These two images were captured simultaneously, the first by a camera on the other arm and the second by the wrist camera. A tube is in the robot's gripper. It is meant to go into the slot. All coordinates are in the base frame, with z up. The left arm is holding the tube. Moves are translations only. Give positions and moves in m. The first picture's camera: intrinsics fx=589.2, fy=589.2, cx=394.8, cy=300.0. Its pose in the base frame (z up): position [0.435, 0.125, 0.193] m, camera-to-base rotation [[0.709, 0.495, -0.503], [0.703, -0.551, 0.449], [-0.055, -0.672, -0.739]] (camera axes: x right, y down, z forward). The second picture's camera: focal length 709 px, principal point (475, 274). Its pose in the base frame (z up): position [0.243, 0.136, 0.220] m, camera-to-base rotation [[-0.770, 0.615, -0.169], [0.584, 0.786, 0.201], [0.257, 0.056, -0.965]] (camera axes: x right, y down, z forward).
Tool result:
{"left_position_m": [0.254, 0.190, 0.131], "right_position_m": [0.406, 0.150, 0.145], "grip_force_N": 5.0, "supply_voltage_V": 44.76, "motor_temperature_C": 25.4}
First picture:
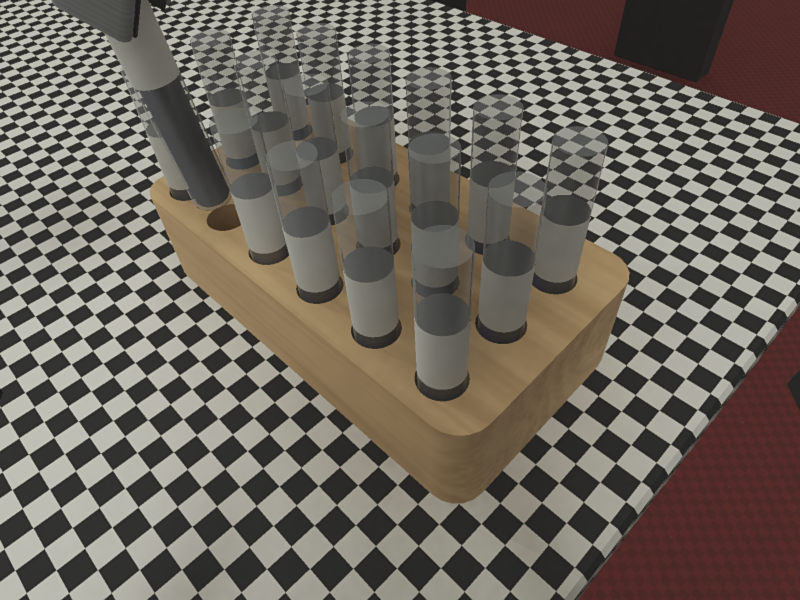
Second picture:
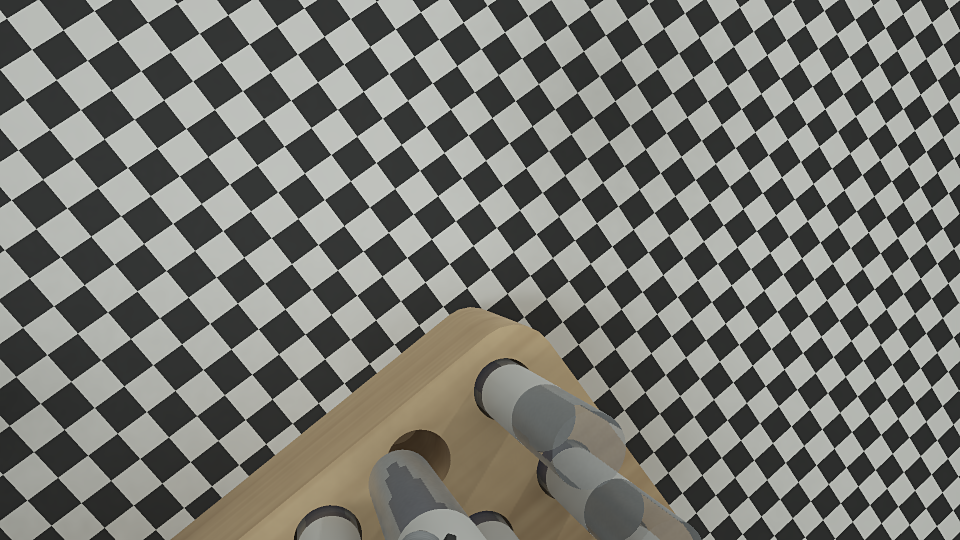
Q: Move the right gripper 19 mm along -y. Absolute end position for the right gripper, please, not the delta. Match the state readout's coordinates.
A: [0.406, 0.131, 0.145]
